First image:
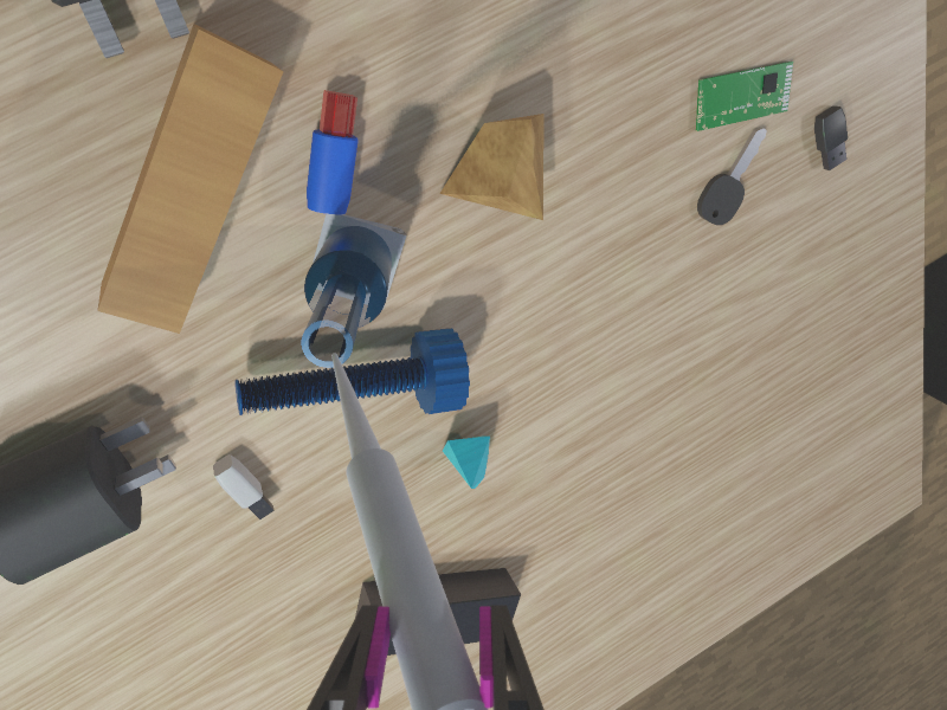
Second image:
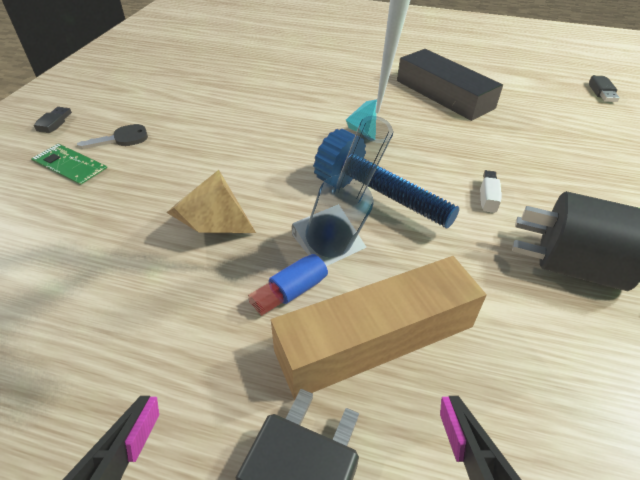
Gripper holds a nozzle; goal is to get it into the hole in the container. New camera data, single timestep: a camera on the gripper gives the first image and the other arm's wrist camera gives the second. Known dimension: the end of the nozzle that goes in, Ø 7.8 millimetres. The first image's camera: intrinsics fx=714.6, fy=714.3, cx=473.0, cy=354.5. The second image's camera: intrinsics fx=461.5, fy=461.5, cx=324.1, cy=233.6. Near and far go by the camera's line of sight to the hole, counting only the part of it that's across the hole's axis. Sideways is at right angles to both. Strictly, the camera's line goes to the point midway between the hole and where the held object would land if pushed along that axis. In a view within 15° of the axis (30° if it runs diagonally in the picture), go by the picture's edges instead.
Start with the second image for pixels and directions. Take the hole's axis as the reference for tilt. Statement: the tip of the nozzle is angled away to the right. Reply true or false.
true
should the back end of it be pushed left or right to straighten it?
right
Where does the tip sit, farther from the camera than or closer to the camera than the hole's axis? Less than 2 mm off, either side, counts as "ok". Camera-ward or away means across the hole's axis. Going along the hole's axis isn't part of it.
ok
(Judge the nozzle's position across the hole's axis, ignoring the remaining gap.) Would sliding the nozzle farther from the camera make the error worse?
Yes
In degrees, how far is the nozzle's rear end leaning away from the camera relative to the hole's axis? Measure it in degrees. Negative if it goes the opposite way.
15
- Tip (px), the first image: (334, 355)
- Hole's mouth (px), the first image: (327, 344)
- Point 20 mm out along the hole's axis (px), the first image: (318, 370)
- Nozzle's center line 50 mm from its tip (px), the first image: (369, 464)
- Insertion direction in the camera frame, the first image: [-0.07, -0.37, 0.93]
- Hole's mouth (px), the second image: (376, 129)
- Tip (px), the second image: (377, 112)
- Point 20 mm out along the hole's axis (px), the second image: (391, 95)
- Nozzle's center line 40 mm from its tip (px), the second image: (397, 13)
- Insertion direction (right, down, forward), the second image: [-0.19, 0.47, 0.86]
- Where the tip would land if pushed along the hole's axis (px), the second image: (372, 124)
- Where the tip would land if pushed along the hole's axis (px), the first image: (337, 345)
